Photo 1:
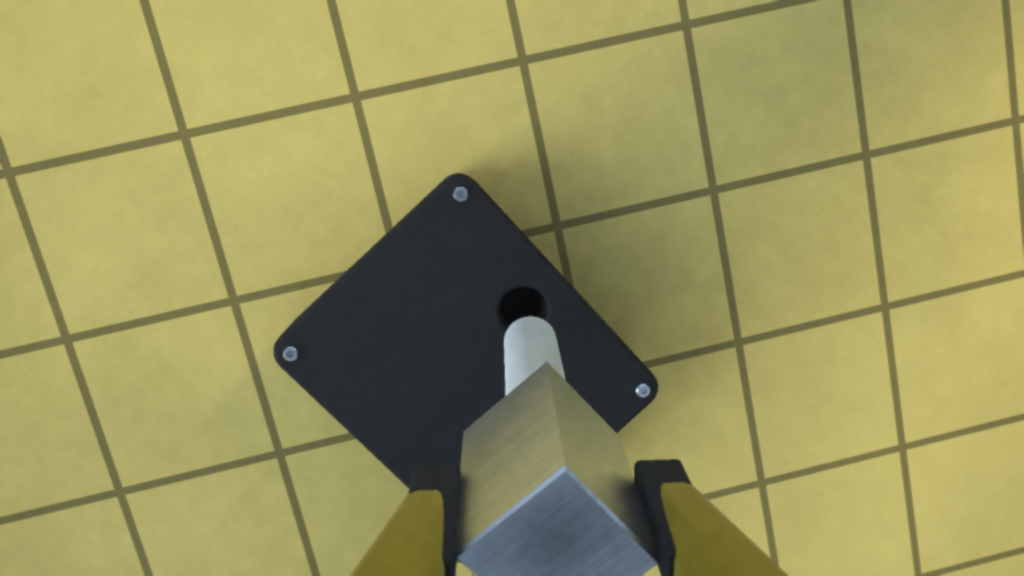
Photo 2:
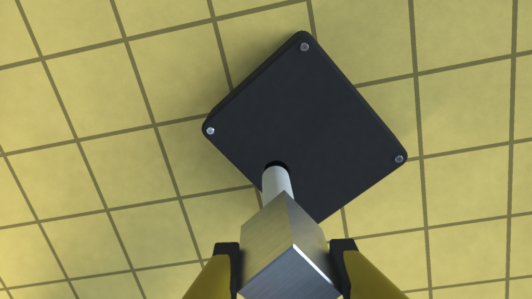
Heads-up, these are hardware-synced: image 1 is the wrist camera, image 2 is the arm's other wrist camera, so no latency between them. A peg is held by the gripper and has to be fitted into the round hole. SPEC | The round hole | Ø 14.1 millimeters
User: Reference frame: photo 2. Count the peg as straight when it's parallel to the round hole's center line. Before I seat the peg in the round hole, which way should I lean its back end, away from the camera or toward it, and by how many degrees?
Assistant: Away from the camera, by 7 degrees.
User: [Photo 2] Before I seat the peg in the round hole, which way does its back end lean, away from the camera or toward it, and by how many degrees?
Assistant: Toward the camera, by 7 degrees.
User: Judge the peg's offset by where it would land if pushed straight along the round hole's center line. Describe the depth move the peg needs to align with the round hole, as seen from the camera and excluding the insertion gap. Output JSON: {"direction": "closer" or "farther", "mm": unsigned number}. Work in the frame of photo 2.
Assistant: {"direction": "farther", "mm": 4.5}
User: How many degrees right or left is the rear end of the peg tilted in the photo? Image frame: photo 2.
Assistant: 4° right.
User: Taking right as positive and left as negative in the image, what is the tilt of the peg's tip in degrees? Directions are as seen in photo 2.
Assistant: -4°
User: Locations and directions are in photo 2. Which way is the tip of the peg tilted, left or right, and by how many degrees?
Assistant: Left, 4 degrees
